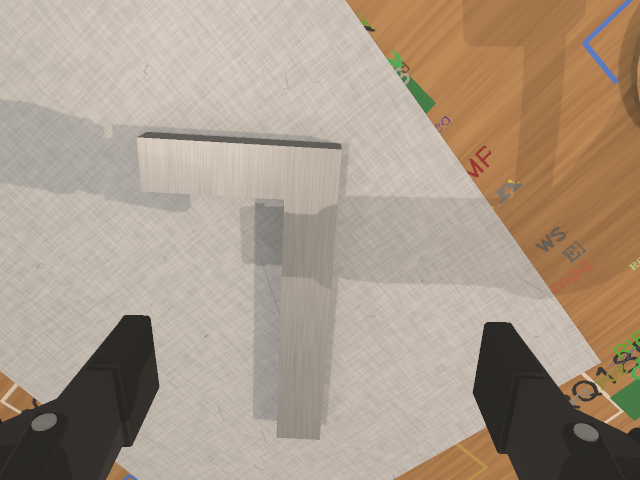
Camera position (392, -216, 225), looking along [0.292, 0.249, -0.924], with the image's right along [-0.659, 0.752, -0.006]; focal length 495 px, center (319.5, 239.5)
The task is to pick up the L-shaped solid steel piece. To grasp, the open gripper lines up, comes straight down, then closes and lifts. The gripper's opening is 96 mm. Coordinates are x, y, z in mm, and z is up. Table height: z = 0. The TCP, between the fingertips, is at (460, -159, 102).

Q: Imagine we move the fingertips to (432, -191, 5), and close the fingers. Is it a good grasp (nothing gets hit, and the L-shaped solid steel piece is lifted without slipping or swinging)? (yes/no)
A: no

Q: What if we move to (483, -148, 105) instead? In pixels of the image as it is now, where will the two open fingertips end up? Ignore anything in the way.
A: (141, 425) and (450, 431)

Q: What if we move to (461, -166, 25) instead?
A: (196, 241) and (414, 246)

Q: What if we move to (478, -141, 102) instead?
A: (170, 419) and (472, 425)

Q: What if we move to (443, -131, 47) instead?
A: (278, 284) and (515, 289)

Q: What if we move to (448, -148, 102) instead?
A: (208, 348) and (532, 354)

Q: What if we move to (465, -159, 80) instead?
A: (168, 323) and (448, 328)

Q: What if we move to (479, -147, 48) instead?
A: (195, 321) and (425, 325)

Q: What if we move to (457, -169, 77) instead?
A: (159, 287) and (444, 293)
